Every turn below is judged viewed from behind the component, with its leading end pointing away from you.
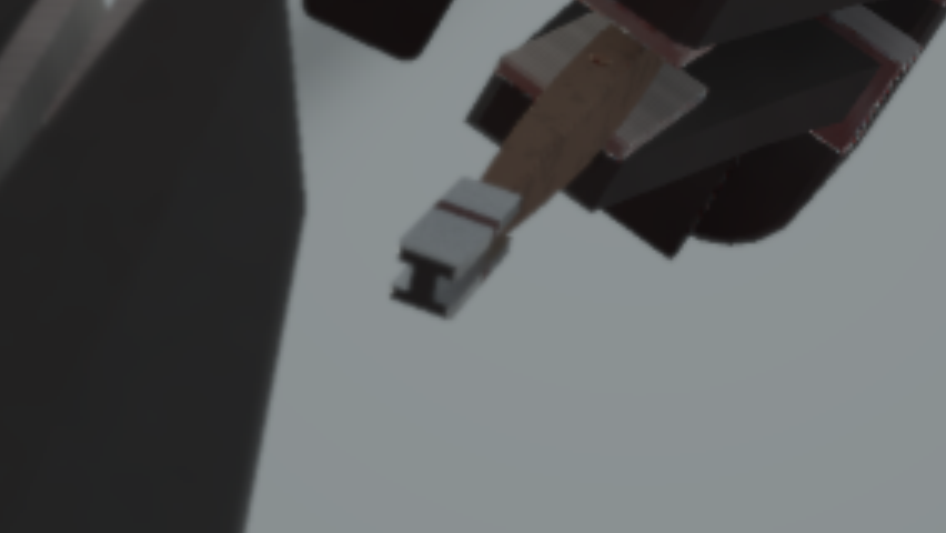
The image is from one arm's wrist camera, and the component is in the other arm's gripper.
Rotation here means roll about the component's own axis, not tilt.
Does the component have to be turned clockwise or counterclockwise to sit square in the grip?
Counterclockwise
